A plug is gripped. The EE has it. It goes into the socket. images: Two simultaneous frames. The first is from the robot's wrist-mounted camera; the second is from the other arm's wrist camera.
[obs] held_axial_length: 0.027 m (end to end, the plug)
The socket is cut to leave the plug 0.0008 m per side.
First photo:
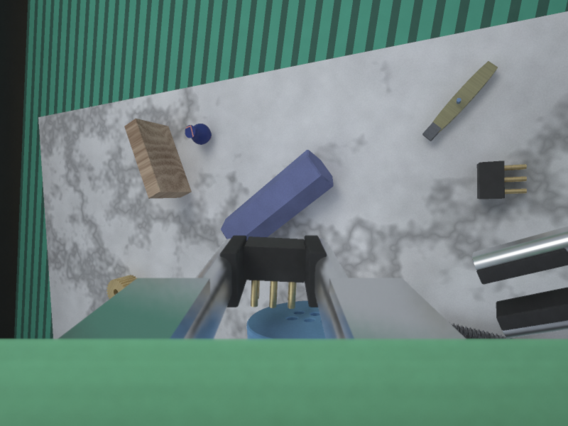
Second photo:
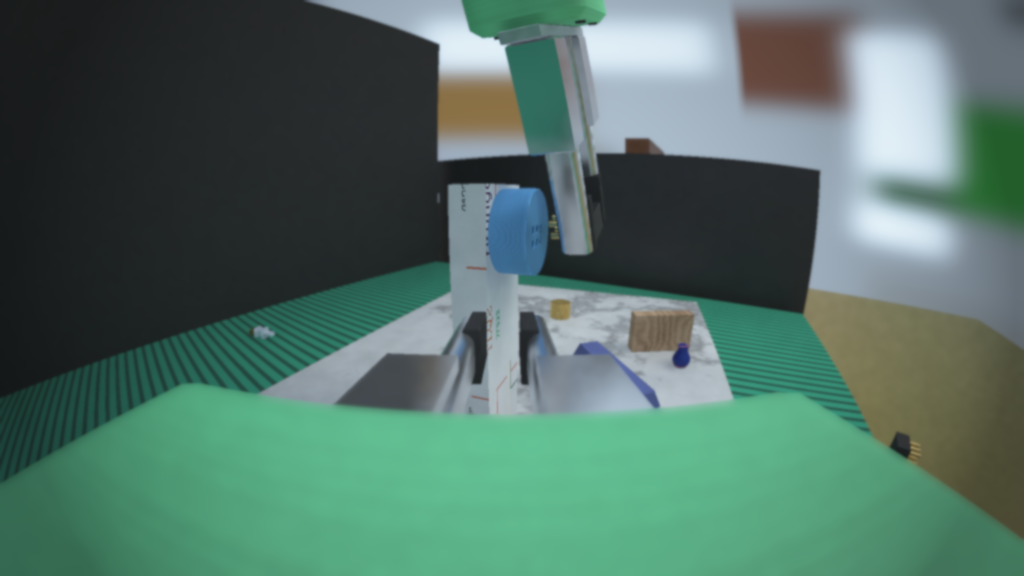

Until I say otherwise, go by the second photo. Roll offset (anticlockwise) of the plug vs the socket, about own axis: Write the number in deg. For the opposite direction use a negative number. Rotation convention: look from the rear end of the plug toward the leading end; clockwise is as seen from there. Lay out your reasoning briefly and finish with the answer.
Across its leading end, its midline runs from [553, 216] to [556, 230]
Matched to the socket, that would run from [554, 215] to [554, 231]
So it's rolled about 24° anticlockwise
Answer: 24
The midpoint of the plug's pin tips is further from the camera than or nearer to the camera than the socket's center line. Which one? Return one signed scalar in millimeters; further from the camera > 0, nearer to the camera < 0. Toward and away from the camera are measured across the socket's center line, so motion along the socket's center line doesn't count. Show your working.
The second photo: leading end at [554, 223], socket at [537, 235]
The first photo: leading end at [273, 302], socket at [312, 316]
Let g be the gap along the axis, d the offset away from the second photo's camera, and s the offset downward in the second photo
s ≈ -7.8 mm
In the second photo it looks 10.5 mm out along the axis: 0.97 g + 0.26 d = 10.5
In the first photo it looks -16.9 mm across the axis (right is positive): -0.89 d + 0.45 s = -16.9
Solving: g = 6.8 mm, d = 15.0 mm
Answer: 15.0
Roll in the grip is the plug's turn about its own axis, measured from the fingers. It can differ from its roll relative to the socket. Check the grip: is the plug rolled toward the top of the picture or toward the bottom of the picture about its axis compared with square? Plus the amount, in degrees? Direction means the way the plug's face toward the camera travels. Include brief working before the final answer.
Across its leading end, its midline runs from [553, 216] to [556, 230]
Square in the fingers, that would run from [553, 216] to [556, 230]
So it's rolled about 0°
Answer: 0°
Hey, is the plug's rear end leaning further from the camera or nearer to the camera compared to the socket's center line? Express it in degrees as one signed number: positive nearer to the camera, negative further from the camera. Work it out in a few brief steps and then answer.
If it were straight, the plug would be seen about 78° from end-on
It's seen about 69° from end-on
Its rear end leans 78 - 69 = 9° nearer to the camera, so its leading end points further from the camera
Answer: 9
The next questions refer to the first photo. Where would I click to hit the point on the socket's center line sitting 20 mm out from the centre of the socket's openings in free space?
[310, 271]
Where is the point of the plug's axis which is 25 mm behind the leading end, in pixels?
[275, 247]
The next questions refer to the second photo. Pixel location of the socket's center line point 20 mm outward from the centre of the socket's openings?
[570, 237]
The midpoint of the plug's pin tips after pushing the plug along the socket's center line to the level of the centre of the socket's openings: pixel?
[543, 223]
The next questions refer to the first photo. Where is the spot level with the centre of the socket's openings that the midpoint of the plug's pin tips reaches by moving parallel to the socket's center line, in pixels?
[274, 318]
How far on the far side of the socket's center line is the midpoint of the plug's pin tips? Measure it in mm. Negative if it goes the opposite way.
0.7
